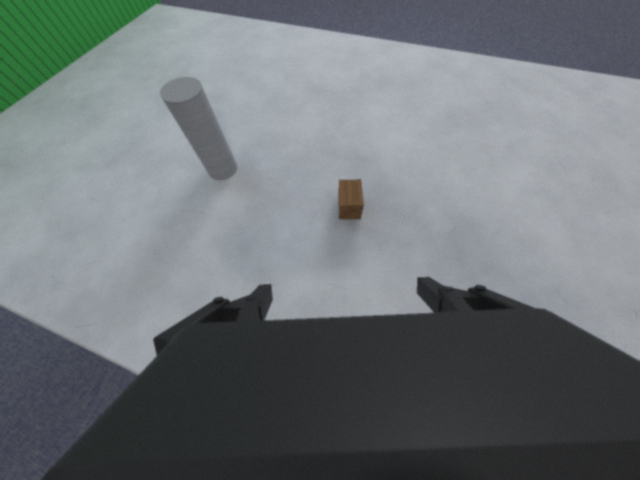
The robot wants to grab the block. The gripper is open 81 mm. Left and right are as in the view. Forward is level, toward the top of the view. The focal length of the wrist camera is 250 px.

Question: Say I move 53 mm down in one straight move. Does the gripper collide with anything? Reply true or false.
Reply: false

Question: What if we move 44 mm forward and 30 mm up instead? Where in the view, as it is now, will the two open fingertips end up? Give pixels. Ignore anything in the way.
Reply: (268, 196) and (419, 188)

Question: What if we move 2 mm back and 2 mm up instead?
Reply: (271, 294) and (418, 288)

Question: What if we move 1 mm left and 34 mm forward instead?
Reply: (275, 237) and (405, 231)

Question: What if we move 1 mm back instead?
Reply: (272, 294) and (417, 287)
